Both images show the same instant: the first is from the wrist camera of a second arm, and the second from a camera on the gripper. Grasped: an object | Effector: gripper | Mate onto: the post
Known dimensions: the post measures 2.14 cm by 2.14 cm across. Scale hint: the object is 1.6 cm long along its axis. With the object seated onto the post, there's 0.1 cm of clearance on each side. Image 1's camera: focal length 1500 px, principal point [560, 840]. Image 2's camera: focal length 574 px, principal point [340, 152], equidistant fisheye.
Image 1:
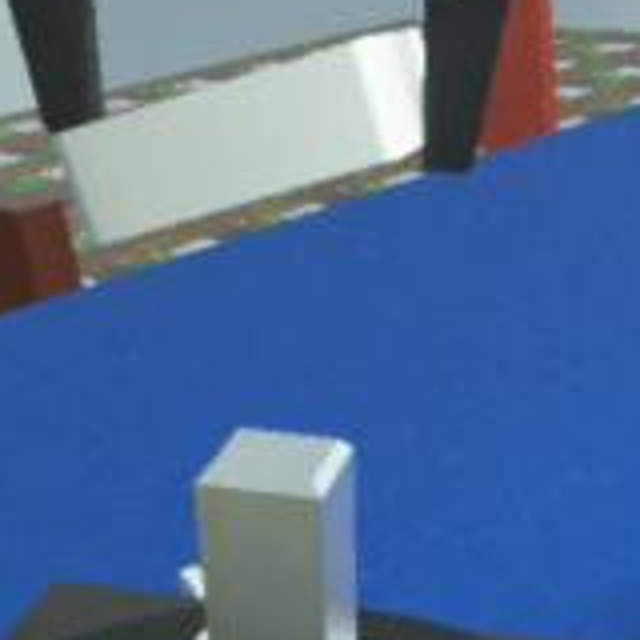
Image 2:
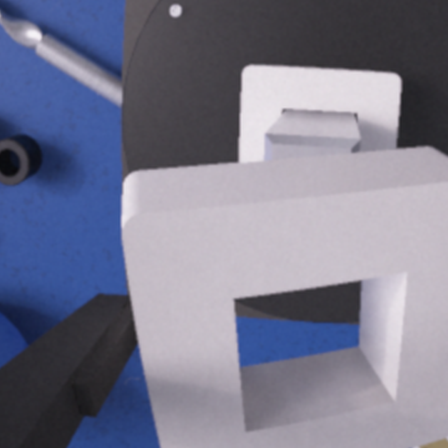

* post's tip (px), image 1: [275, 453]
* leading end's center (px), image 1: [281, 186]
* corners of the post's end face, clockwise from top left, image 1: [240, 428], [338, 439], [312, 480], [208, 468]
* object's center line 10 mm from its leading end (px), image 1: [258, 117]
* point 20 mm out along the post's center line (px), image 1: [269, 335]
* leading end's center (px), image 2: [293, 301]
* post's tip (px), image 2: [309, 184]
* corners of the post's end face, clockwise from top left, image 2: [272, 143], [351, 148], [346, 224], [269, 219]
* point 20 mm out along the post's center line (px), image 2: [304, 208]
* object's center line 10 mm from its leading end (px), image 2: [311, 335]
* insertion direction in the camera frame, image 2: [0.00, -0.17, 0.98]
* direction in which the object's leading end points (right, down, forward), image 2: [-0.33, -0.28, 0.90]
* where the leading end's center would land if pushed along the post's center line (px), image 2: [306, 226]
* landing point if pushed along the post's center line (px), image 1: [292, 431]

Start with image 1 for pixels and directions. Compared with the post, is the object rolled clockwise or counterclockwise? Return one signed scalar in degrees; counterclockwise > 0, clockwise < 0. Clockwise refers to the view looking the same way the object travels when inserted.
3

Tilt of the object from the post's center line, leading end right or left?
right

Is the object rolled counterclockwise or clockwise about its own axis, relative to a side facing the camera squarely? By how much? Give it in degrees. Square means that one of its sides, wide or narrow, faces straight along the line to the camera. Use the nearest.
15° clockwise

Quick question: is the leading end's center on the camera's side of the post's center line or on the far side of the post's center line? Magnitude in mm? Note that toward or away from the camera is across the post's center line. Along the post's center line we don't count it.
9.3 mm to the far side

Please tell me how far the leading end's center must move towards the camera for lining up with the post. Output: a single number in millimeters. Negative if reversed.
9.3

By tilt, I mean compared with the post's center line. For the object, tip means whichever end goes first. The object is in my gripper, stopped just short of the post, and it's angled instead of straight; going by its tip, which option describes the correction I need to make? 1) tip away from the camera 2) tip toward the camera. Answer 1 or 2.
1

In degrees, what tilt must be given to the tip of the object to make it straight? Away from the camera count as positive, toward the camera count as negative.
+12°
